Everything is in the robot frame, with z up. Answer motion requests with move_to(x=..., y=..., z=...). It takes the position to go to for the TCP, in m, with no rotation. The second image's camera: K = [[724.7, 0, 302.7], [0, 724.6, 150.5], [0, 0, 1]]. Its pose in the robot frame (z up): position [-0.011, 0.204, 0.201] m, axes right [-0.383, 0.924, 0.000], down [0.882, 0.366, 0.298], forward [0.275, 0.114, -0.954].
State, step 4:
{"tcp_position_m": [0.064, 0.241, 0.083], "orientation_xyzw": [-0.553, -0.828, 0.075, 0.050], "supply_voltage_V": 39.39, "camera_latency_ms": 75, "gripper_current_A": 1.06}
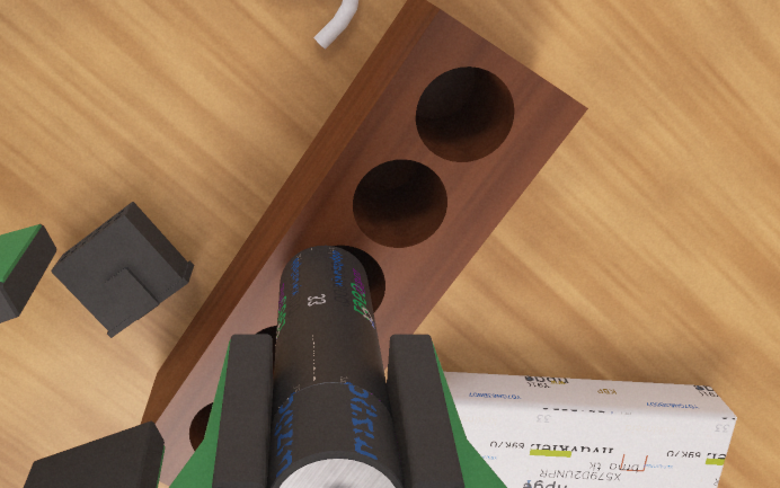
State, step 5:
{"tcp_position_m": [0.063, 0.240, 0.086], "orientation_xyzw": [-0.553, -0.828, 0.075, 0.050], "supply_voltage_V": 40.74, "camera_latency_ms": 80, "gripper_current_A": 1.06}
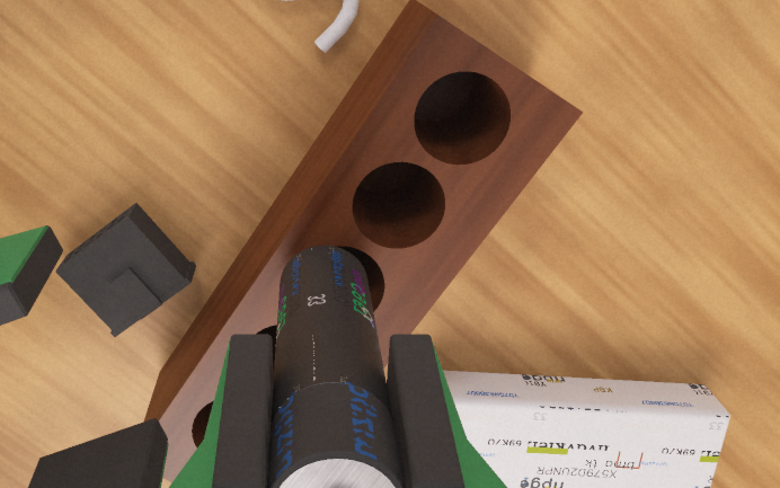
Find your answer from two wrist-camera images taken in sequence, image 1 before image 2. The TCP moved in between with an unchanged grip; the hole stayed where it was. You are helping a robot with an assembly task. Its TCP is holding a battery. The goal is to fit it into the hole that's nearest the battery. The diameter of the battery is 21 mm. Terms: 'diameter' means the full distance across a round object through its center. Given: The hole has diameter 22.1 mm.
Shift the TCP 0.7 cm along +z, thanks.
move_to(x=0.063, y=0.240, z=0.093)
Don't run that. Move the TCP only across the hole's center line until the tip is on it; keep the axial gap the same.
move_to(x=0.064, y=0.245, z=0.086)
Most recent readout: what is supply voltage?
40.74 V
